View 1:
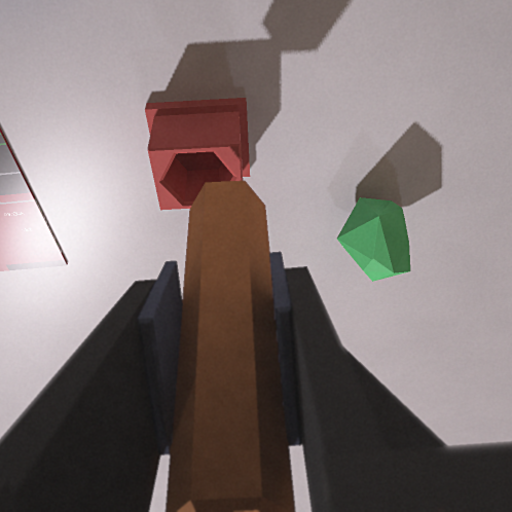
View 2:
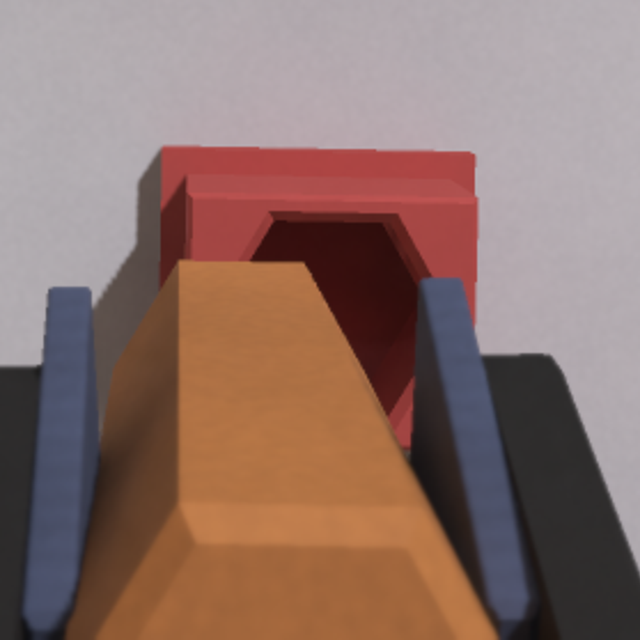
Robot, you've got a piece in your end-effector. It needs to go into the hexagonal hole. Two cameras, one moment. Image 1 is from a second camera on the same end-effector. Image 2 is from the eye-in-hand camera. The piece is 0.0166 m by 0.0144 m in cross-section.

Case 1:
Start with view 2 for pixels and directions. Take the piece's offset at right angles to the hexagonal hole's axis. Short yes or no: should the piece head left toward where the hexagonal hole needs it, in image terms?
No
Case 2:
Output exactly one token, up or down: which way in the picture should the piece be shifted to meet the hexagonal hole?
up
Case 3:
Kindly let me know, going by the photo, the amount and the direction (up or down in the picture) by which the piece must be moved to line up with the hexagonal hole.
Up, 1.0 mm
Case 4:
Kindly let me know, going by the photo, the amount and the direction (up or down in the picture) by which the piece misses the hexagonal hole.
Down, 1.0 mm
